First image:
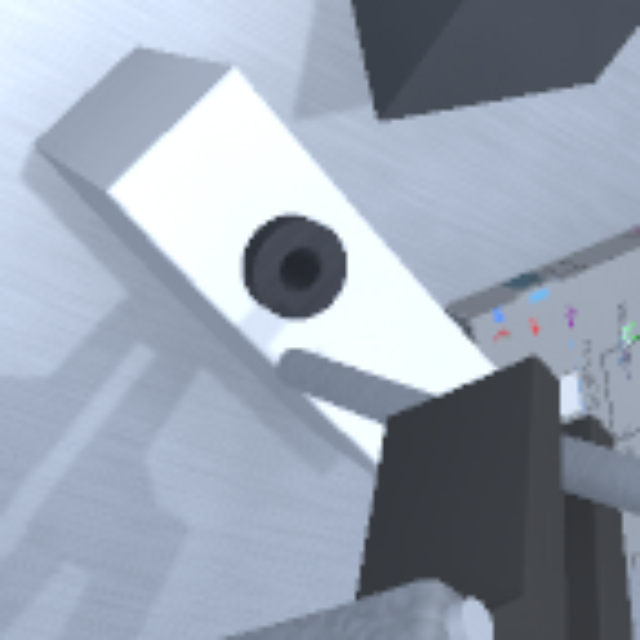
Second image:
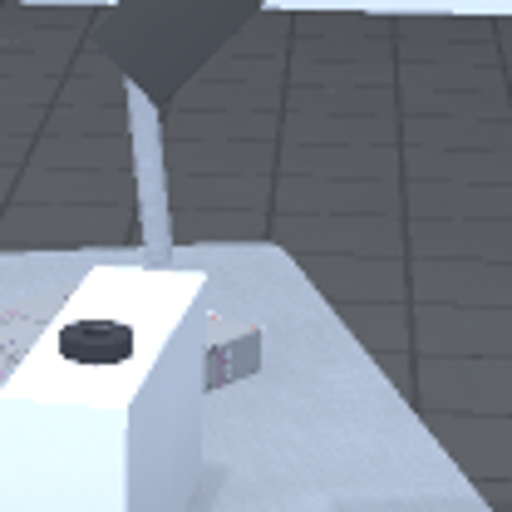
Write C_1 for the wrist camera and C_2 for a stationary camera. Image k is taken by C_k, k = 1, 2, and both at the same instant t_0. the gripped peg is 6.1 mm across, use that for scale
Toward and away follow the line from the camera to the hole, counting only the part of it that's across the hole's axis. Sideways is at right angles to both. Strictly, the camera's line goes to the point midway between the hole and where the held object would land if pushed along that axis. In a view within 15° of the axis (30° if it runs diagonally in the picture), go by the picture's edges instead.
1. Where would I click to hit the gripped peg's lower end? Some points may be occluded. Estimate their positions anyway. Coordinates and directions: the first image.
(291, 366)
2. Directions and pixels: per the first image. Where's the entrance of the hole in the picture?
(301, 270)
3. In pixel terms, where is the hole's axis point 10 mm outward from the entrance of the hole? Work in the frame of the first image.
(329, 284)
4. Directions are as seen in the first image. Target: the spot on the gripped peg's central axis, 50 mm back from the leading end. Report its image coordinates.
(527, 450)
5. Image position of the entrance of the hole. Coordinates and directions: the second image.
(96, 331)
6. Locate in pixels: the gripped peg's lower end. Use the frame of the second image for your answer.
(159, 262)
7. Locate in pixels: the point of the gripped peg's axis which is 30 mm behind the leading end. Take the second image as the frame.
(145, 126)
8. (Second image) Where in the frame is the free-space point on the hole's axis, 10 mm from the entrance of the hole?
(97, 289)
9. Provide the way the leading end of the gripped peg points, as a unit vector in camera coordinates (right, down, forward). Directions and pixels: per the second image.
[0.12, 0.90, 0.42]
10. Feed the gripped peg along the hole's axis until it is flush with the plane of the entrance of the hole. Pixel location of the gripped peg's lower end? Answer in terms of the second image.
(158, 335)
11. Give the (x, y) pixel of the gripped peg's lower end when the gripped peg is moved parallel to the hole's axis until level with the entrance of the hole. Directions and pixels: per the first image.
(246, 335)
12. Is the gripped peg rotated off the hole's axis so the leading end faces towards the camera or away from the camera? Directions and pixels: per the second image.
Towards
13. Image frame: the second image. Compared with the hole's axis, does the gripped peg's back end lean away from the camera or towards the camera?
Away
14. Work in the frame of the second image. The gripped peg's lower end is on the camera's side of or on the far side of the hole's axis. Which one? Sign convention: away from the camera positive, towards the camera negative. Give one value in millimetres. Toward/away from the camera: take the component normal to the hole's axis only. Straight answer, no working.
-2.1
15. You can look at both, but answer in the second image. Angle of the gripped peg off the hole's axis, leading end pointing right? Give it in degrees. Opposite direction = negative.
8
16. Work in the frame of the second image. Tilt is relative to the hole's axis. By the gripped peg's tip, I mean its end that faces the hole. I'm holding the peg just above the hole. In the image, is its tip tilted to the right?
Yes
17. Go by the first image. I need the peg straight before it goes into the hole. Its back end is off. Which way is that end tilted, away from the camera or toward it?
Away from the camera.
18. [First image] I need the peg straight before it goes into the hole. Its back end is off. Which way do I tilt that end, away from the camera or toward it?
Toward the camera.
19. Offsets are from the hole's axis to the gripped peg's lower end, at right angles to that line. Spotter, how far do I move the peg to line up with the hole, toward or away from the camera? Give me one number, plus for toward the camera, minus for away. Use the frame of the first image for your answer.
-2.5 mm
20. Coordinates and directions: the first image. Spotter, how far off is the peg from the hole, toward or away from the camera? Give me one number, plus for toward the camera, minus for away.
+2.5 mm
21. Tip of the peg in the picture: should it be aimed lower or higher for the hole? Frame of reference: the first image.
higher
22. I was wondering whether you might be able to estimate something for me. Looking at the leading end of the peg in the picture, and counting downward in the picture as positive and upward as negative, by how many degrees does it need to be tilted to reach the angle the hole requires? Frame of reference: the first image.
-7°
